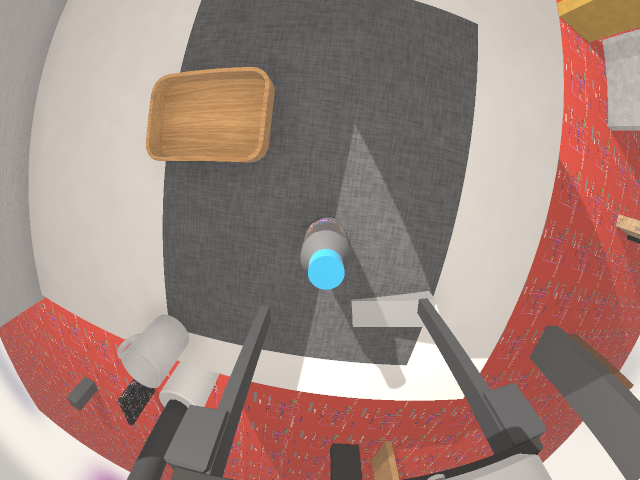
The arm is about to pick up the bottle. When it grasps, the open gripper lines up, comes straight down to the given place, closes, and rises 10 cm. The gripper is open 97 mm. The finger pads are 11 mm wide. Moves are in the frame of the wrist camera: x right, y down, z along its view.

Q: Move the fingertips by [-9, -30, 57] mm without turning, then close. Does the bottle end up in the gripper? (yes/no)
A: yes

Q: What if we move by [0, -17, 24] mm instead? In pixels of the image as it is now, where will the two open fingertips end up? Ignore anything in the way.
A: [276, 282] and [407, 276]

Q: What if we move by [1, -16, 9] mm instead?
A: [273, 286] and [415, 279]
